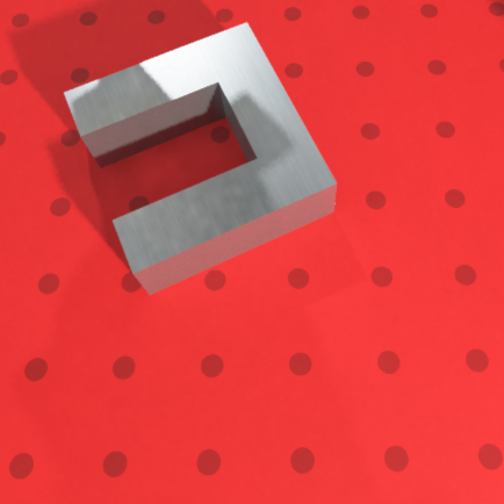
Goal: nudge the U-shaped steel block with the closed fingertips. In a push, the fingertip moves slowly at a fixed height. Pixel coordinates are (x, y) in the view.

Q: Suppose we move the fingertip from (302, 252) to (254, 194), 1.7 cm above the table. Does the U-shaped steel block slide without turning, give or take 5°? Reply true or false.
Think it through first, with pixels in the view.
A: In the view, it goes mostly up.
The center of mass is at (213, 147).
The push's line passes through the center of mass.
Pushing up, through the center of mass, slides it with almost no turn.
Answer: true
